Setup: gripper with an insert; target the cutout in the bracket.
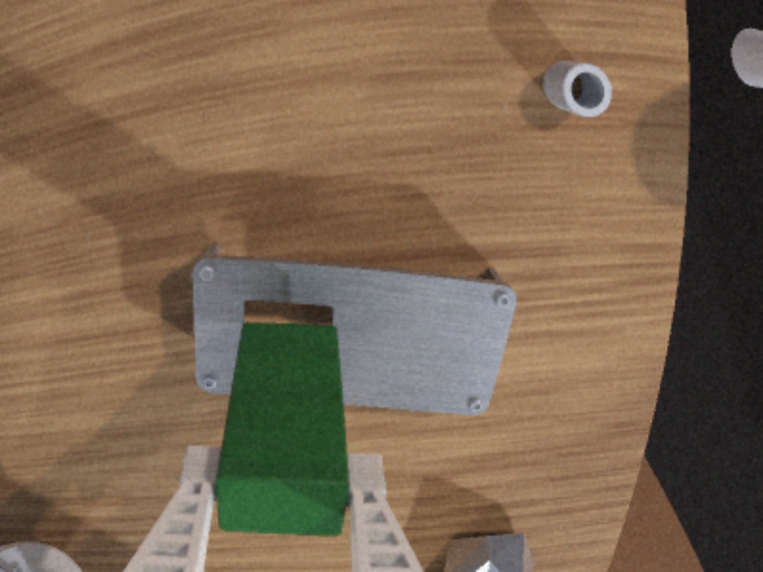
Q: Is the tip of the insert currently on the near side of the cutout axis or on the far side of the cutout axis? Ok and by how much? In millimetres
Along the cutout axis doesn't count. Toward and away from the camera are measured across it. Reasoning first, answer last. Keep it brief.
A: Tip at (288, 348), cutout at (287, 328)
Gap along the axis ≈ 13.1 mm
Pushed straight in, it lands at (290, 331)
Its miss has a component of 2.3 px to the far side
Scale that way ≈ 2.36 px/mm
Offset = 2.3 / 2.36 = 1.0 mm
=> 1.0 mm to the far side

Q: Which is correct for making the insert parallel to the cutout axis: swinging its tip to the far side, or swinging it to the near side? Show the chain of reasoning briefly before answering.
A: Tip at (288, 348)
50 mm back along its center line: (284, 441)
If it were straight, that would be at (277, 433)
The difference has a component of 7.0 px to the far side
At about 2.76 px/mm, that's 7.0 / 2.76 = 2.5 mm
Its tail end leans asin(2.5 / 50) = 3° that way, so its tip points to the near side
=> Far side

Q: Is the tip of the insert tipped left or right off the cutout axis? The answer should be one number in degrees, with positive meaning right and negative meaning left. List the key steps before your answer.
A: Tip at (288, 348)
50 mm back along its center line: (284, 441)
If it were straight, that would be at (277, 433)
The difference has a component of 8.3 px right
At about 3.5 px/mm, that's 8.3 / 3.5 = 2.4 mm
Its tail end leans asin(2.4 / 50) = 3° that way, so its tip points left
=> -3

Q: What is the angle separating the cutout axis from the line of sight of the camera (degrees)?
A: 27

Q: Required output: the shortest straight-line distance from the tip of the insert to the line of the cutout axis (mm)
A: 1.7
